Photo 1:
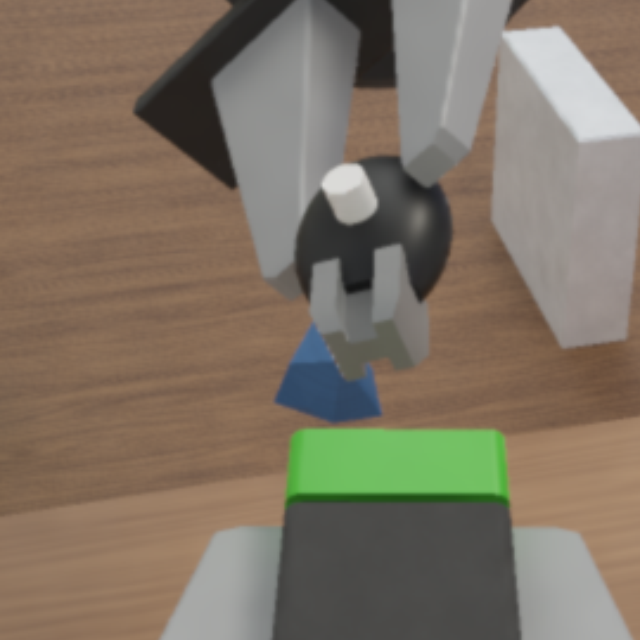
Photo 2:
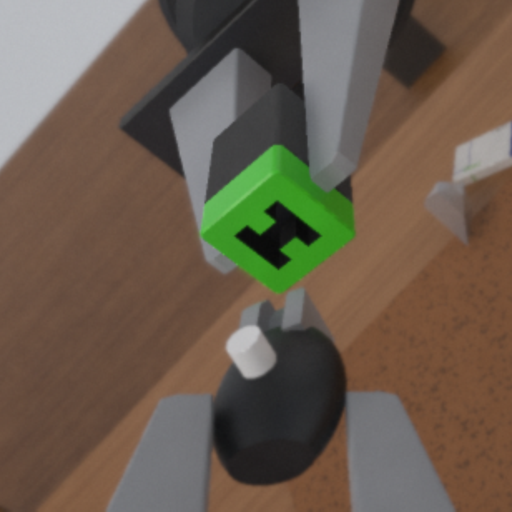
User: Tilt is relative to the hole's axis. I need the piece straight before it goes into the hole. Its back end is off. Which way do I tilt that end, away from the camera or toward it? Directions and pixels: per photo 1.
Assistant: Away from the camera.
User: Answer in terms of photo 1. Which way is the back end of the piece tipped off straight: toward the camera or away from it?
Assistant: The back end is tipped toward the camera.
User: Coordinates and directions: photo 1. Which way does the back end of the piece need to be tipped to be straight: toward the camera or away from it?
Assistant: The back end needs to be tipped away from the camera.
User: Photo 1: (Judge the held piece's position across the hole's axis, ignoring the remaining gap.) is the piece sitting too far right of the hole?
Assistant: no
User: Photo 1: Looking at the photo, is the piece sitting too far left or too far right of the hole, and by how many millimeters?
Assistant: Too far left, 3.3 mm
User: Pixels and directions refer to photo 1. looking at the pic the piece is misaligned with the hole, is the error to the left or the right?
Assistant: to the left
